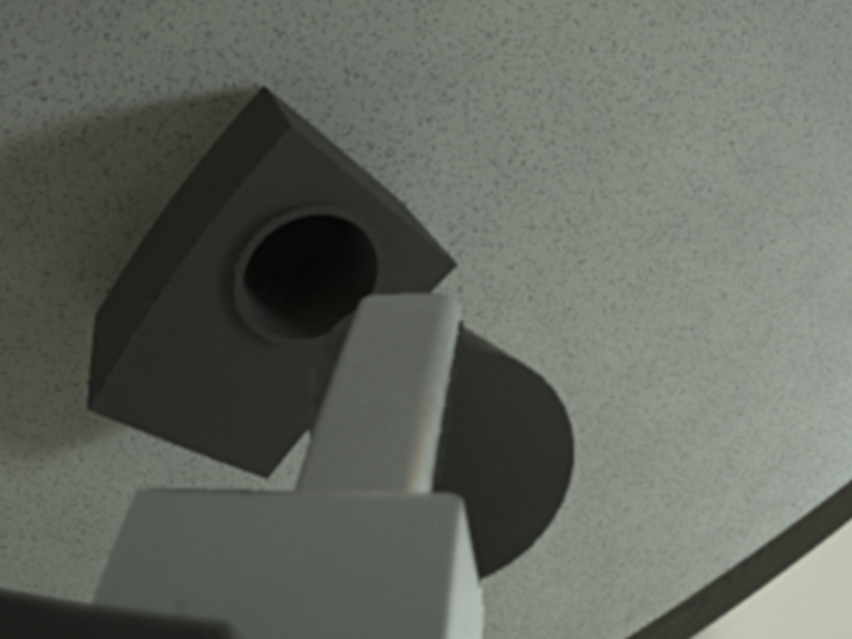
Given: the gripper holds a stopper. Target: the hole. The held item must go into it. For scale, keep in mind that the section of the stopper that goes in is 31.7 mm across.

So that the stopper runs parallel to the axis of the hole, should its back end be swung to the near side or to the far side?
Far side
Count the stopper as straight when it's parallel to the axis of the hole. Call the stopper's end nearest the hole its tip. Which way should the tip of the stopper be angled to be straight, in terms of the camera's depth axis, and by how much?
Toward the camera, 20°
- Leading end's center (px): [387, 378]
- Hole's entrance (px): [311, 279]
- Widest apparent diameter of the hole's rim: 141 px
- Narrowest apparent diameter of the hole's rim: 118 px
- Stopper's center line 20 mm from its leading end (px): [414, 421]
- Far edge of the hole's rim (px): [337, 329]
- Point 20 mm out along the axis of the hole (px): [332, 324]
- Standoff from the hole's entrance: 42.2 mm
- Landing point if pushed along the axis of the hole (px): [329, 271]
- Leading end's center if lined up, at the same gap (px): [364, 389]
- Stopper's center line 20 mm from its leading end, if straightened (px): [430, 453]
